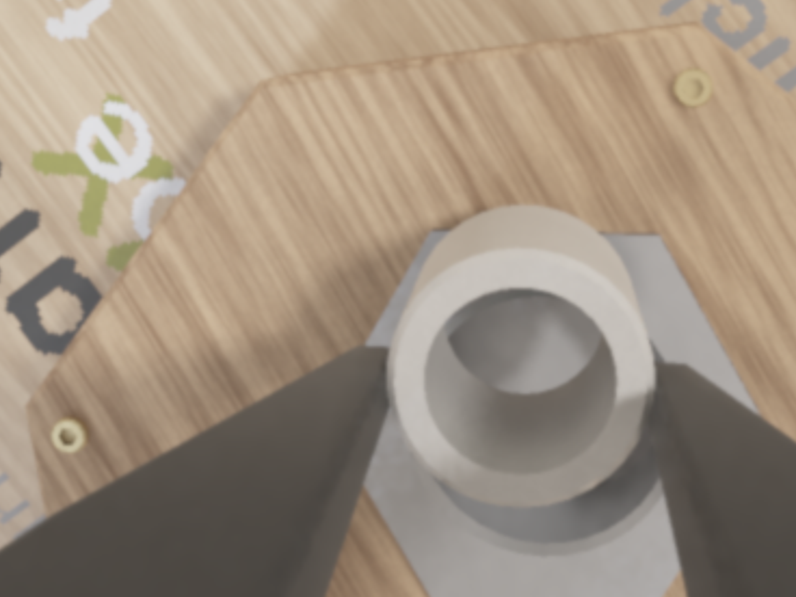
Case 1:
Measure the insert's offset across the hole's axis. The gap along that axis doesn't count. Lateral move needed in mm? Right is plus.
7.0 mm
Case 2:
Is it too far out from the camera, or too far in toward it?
Too far in toward the camera, 14.2 mm.
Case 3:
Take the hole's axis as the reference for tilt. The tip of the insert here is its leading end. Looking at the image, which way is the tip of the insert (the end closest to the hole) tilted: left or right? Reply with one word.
left
